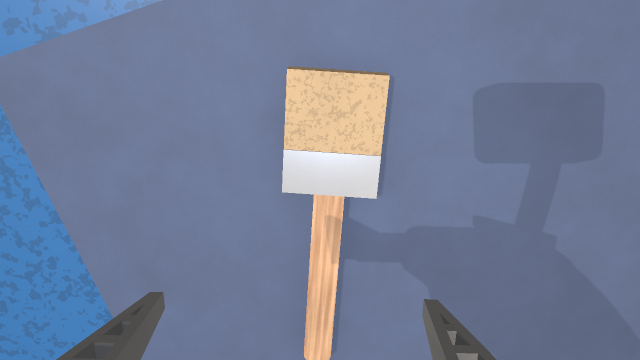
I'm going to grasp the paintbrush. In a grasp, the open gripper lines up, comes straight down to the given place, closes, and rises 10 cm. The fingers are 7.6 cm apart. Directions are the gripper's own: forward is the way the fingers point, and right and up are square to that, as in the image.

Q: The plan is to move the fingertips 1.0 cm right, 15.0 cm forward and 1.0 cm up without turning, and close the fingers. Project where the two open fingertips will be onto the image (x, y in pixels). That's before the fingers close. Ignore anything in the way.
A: [264, 138] and [397, 140]

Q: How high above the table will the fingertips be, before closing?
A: 0.8 cm

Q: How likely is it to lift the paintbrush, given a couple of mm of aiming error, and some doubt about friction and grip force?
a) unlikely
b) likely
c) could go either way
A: b
